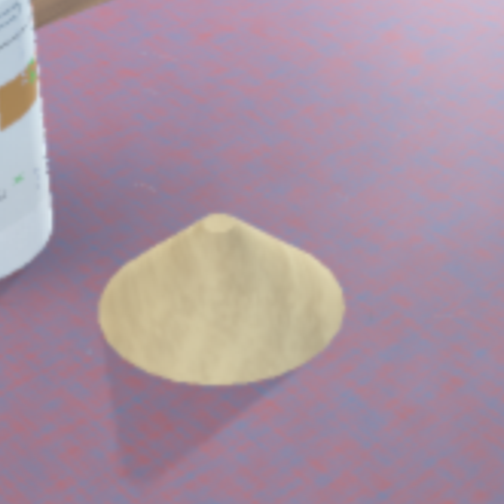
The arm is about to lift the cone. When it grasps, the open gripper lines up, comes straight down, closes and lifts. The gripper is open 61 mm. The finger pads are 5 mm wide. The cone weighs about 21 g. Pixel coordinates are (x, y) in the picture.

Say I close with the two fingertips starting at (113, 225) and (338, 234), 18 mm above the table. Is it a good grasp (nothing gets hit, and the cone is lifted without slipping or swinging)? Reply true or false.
false
